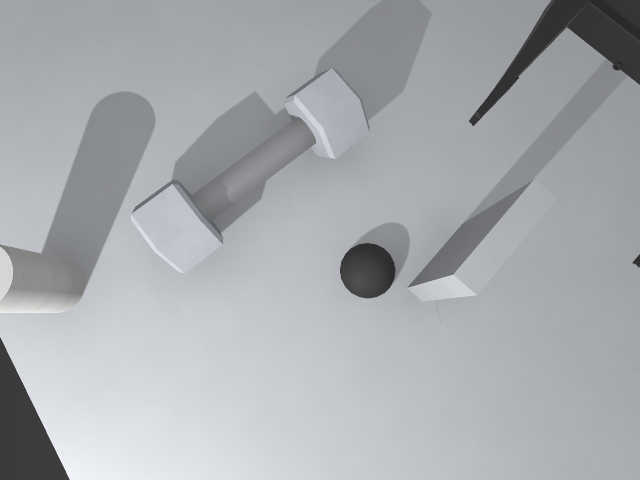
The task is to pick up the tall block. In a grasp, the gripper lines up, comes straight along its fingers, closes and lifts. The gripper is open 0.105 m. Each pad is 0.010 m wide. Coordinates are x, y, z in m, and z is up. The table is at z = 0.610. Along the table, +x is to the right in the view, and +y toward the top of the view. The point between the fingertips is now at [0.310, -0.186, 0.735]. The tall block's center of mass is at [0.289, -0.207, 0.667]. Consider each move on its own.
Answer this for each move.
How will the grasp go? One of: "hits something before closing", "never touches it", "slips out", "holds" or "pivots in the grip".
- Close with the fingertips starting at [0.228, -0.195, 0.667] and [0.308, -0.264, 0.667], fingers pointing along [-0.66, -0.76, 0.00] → holds
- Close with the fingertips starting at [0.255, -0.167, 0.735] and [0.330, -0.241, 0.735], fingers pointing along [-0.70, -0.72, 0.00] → never touches it
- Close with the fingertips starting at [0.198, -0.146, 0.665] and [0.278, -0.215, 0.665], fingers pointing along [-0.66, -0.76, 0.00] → hits something before closing
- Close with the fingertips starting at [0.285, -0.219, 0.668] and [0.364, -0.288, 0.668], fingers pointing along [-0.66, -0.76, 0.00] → hits something before closing
